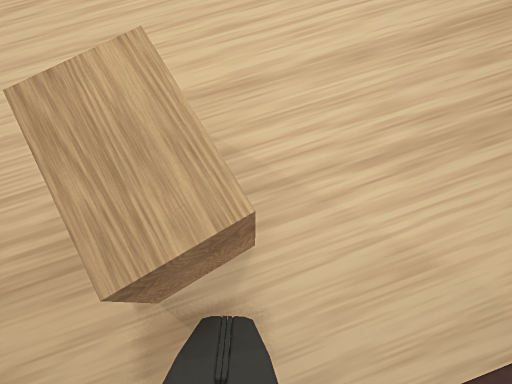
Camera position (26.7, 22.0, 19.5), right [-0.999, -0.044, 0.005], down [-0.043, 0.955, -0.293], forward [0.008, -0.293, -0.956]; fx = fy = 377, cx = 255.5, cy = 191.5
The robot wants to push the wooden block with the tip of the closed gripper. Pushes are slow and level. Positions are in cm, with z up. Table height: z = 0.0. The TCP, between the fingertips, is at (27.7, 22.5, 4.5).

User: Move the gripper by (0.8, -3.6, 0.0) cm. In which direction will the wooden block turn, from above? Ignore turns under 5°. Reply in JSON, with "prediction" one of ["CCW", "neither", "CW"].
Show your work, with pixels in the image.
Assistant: The push goes from (227, 320) to (213, 225).
In the image, it goes mostly up.
The center of mass is at (150, 181). Projected to the push's height, it's at (145, 174).
The push's line passes right of the center of mass.
Pushing up, right of the center of mass, turns it counterclockwise.
Answer: {"prediction": "CCW"}
